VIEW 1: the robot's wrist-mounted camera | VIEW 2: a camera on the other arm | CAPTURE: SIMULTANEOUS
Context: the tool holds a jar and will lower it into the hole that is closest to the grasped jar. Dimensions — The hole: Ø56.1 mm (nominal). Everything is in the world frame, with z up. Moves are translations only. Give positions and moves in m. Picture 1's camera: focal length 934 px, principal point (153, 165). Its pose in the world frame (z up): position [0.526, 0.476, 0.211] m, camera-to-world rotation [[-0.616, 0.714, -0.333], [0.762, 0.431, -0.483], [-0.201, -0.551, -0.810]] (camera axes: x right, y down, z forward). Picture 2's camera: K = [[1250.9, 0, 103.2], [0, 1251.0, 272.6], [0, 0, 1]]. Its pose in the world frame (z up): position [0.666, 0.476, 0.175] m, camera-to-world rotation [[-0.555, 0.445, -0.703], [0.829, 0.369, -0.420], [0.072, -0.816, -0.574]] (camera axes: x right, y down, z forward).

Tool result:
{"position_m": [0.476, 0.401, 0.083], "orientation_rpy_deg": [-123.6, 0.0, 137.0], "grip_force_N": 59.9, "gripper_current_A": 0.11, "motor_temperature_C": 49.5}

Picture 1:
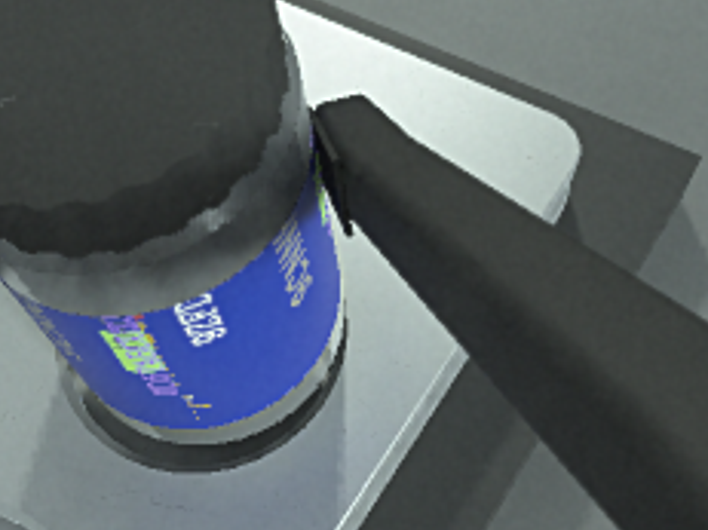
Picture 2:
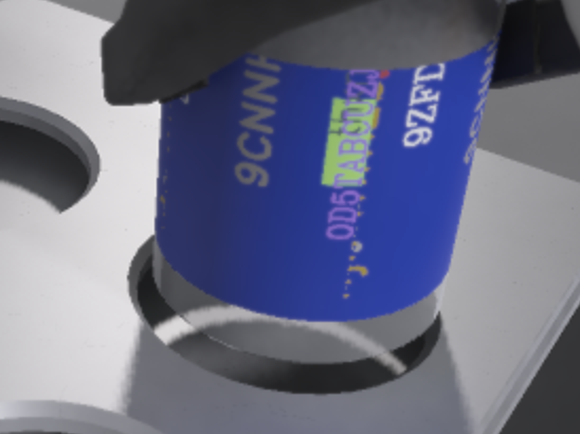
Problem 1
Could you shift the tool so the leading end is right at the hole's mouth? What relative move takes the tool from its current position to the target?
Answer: [0.003, -0.001, -0.001]

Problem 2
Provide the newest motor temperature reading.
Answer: 49.5 C
